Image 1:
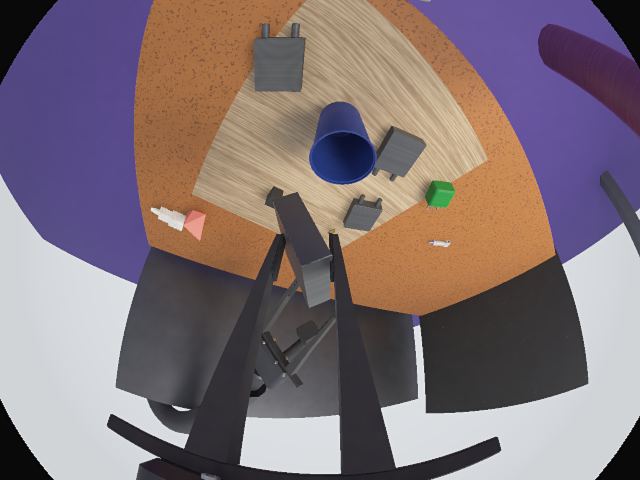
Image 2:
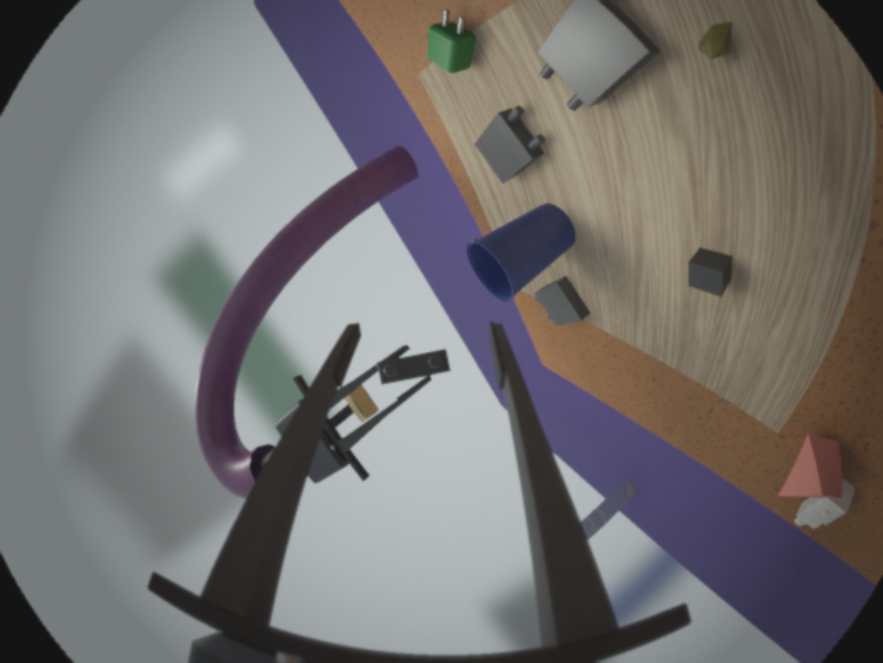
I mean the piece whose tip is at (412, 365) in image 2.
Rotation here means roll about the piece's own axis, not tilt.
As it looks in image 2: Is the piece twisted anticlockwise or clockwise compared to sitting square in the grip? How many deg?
Clockwise, 24°
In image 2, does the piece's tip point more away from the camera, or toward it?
Toward
